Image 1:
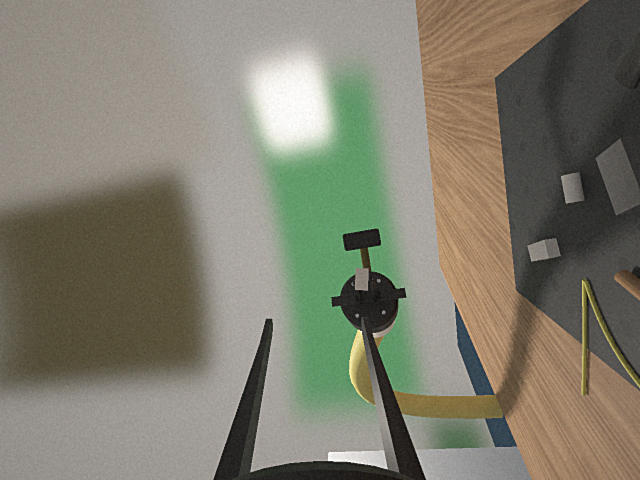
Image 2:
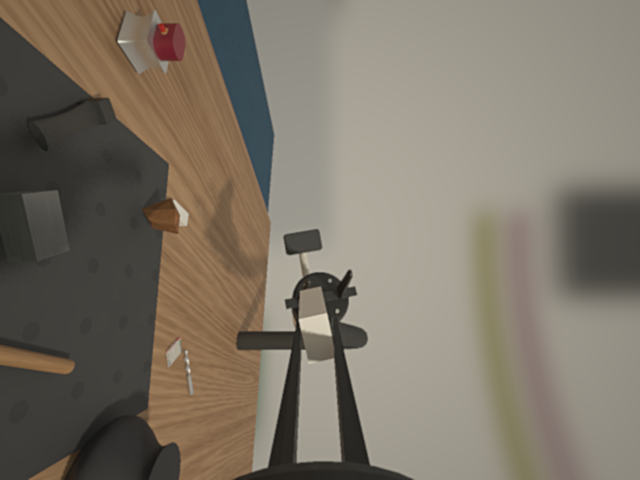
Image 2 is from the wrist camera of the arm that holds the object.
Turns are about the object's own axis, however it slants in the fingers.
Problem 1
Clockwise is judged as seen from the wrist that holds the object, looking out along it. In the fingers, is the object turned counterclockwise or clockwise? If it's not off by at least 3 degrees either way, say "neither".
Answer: counterclockwise

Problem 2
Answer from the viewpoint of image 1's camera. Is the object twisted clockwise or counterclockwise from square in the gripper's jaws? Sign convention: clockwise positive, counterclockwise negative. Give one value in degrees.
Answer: 11
